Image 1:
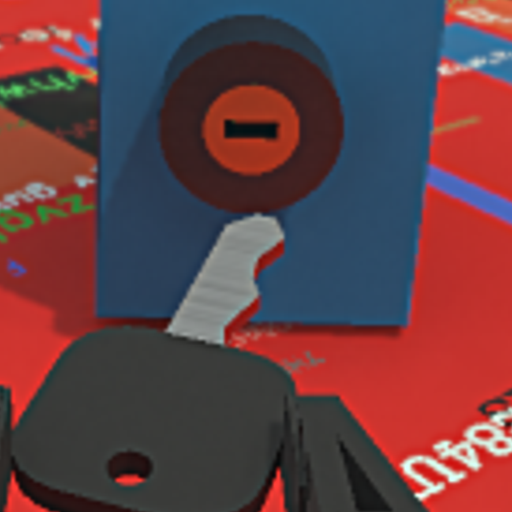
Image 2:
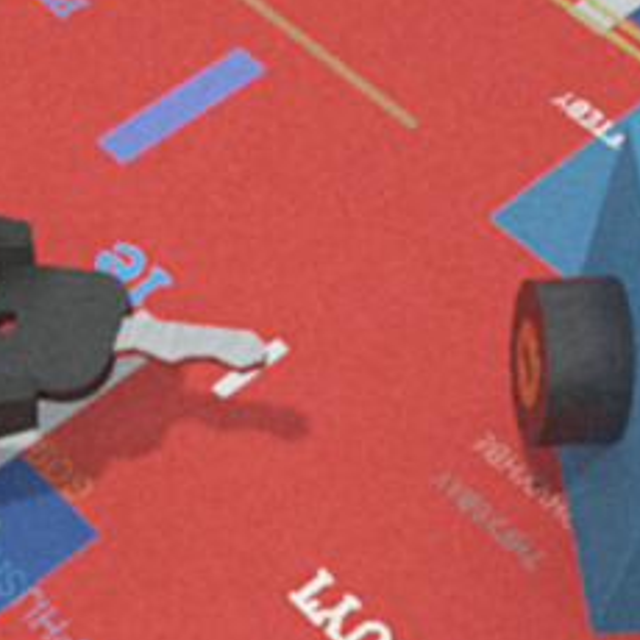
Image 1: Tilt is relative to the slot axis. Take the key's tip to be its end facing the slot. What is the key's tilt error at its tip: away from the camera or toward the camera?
The tip is off by 7° toward the camera.
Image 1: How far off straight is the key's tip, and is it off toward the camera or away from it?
7°, toward the camera
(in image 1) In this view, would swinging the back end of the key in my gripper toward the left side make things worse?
Yes
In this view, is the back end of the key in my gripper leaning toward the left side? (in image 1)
Yes
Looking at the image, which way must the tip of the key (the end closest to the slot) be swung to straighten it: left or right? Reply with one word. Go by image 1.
left
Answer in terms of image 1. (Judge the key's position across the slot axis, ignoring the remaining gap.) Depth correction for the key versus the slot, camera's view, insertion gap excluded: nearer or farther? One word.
farther
